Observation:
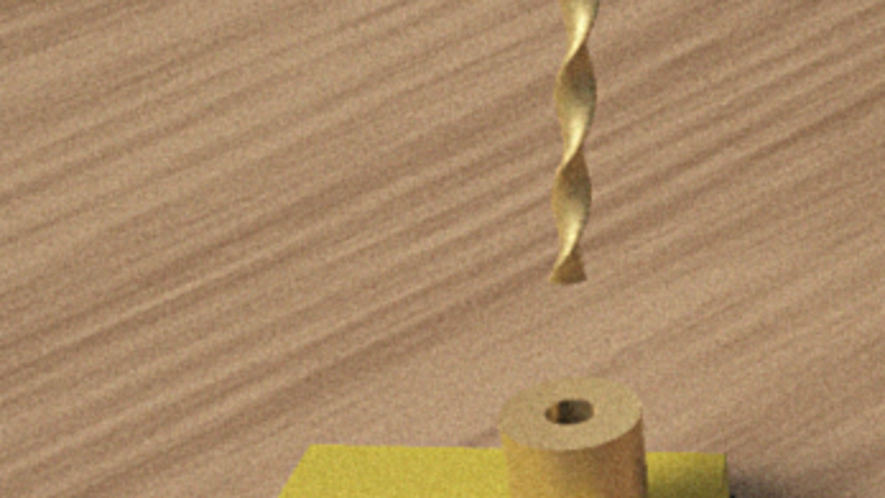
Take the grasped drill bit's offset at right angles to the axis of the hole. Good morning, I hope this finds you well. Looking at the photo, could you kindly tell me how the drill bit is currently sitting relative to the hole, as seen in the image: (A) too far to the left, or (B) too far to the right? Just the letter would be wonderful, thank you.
B

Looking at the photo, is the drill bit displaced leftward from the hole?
No

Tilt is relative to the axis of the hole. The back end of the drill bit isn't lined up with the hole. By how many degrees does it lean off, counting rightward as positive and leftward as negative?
+8°

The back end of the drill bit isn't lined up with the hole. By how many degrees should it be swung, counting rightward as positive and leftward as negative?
-8°

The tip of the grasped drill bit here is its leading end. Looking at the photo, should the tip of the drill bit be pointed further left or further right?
It should be pointed further right.

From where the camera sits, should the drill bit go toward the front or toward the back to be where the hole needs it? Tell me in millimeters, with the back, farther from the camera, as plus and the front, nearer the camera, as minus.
+3.3 mm

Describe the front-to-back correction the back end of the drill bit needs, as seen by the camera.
Leaning toward the camera

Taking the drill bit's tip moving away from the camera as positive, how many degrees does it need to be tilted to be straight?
2°

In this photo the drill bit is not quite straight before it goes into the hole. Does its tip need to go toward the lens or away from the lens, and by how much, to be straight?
Away from the lens, 2°
